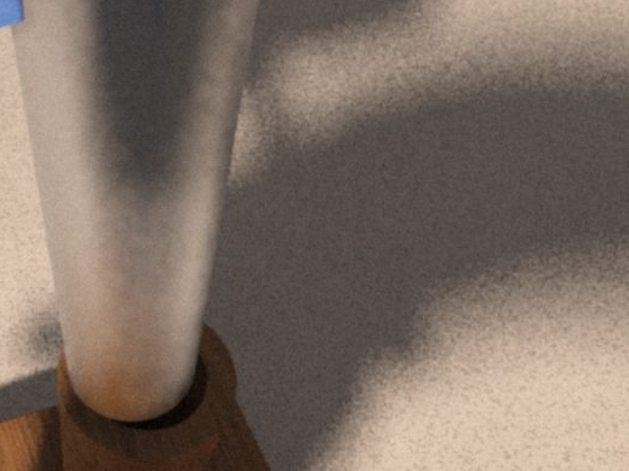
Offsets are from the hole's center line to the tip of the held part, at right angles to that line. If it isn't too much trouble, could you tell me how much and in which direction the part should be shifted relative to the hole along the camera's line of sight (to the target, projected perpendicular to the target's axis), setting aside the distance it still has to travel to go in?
2 mm away from the camera
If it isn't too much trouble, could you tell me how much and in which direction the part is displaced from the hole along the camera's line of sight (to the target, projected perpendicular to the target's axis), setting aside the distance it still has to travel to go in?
2 mm toward the camera
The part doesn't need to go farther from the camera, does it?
Yes, it does.
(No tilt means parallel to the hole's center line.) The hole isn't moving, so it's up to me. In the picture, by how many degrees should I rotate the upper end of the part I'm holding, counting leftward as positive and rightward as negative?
-4°
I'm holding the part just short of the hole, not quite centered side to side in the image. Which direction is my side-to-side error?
Leftward.
